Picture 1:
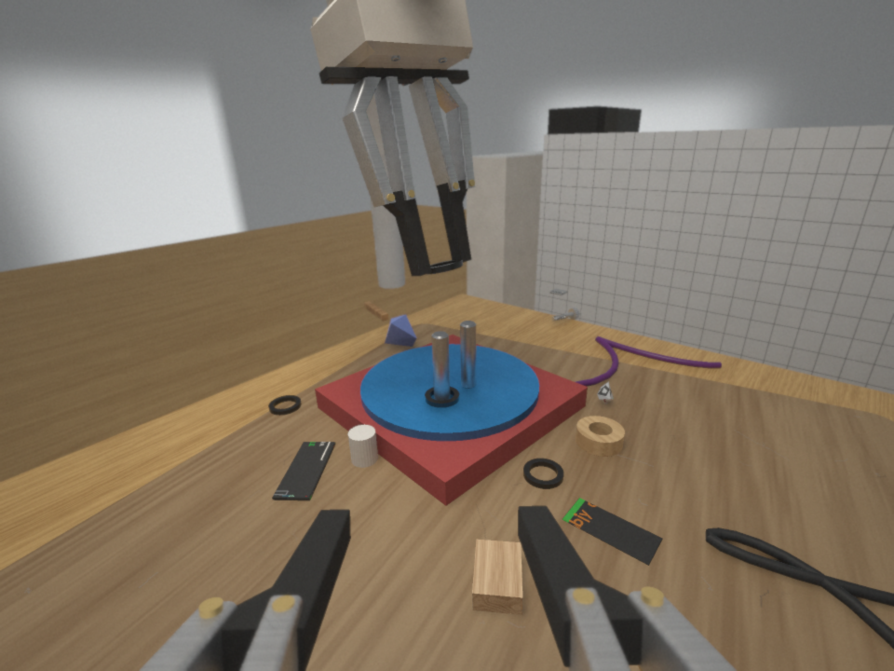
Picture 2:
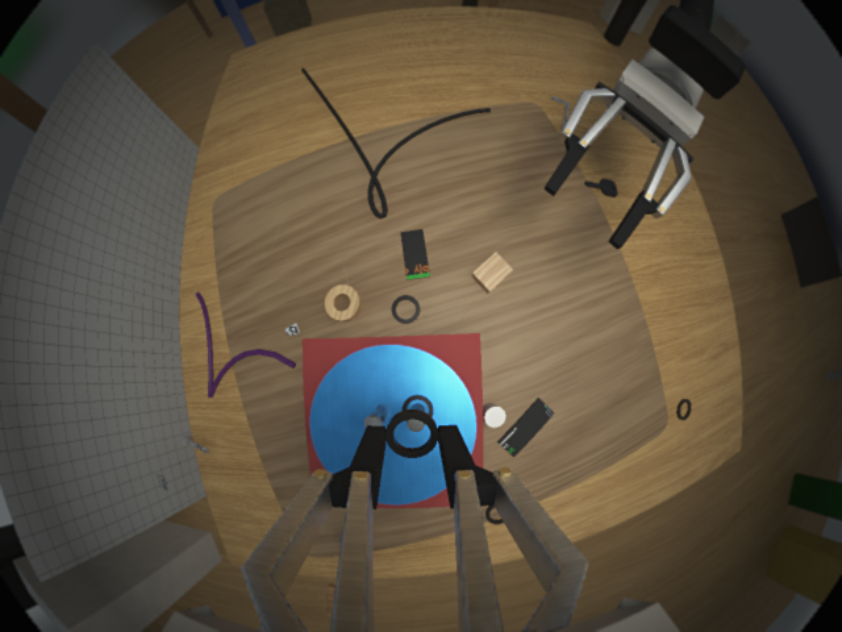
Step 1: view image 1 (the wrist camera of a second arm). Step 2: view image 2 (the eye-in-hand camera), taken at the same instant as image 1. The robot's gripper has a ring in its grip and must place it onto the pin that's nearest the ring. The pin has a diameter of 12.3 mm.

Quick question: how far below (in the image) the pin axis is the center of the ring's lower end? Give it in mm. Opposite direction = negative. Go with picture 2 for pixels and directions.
-6
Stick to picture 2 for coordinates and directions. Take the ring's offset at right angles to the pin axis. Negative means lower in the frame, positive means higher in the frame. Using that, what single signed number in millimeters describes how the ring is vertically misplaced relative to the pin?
+6 mm
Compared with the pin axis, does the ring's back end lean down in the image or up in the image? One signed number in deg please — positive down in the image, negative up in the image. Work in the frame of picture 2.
13
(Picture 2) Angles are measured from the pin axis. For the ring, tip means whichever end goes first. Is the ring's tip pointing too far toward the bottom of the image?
No
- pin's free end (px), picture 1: (440, 333)
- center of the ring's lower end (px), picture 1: (443, 269)
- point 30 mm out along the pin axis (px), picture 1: (438, 293)
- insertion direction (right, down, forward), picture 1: [0.02, 0.92, 0.40]
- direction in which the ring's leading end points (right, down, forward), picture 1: [0.21, 0.94, 0.26]
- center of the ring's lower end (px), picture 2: (412, 432)
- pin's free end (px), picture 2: (415, 423)
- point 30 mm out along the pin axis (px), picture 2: (414, 434)
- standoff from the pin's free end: 48 mm
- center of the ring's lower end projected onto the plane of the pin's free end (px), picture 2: (415, 415)
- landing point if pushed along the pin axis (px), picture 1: (445, 335)
